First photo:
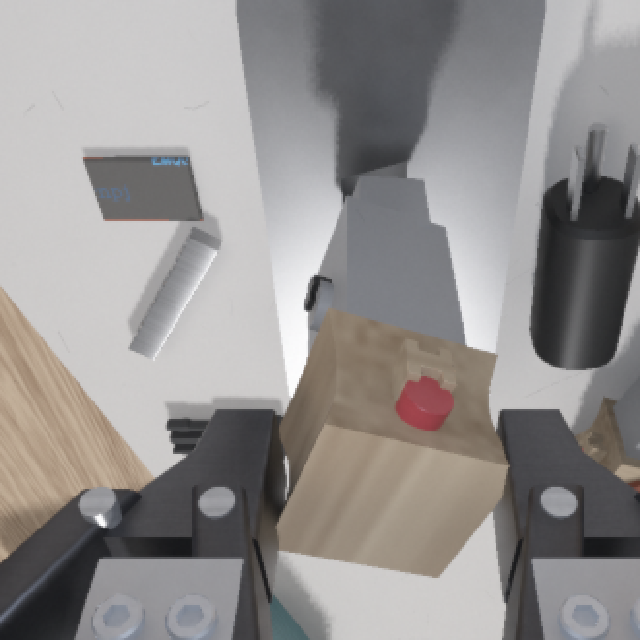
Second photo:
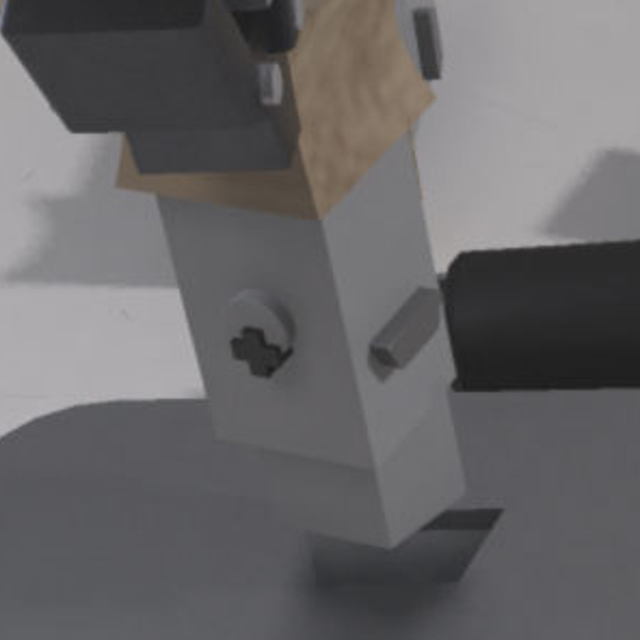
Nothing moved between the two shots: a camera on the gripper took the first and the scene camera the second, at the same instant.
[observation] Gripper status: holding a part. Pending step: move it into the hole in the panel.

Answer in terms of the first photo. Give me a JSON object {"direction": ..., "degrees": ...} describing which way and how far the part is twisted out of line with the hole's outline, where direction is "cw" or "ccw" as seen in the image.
{"direction": "cw", "degrees": 21}
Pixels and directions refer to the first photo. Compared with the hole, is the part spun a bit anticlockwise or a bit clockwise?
clockwise
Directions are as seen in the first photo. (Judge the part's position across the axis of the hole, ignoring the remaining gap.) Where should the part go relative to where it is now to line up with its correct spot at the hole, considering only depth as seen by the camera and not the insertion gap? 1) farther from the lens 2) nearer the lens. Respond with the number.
1
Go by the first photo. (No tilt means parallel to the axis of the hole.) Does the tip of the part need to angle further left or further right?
Further right
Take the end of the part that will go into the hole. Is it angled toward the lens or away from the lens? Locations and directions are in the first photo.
Away from the lens
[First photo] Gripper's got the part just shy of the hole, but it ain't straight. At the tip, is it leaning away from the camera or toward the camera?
Away
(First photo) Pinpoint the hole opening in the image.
(374, 215)
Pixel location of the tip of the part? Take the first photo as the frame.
(374, 216)
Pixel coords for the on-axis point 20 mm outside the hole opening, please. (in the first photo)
(373, 266)
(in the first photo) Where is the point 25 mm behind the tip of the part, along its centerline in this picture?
(377, 282)
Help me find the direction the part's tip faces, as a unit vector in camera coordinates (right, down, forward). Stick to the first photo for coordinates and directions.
[-0.04, -0.70, 0.72]
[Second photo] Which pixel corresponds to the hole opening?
(395, 546)
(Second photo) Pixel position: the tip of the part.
(360, 509)
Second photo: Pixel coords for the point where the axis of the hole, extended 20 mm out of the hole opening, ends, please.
(373, 430)
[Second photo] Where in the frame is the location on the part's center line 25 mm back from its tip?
(325, 355)
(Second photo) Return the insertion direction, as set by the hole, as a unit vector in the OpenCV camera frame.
[0.10, 0.77, 0.63]
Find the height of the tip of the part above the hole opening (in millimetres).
7 mm
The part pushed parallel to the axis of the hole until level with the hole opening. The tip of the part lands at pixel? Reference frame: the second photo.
(367, 546)
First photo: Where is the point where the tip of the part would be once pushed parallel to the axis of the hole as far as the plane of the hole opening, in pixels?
(374, 201)
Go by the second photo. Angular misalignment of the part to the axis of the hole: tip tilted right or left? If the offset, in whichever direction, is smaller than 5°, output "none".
none
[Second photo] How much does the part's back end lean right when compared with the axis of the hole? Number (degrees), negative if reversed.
-1
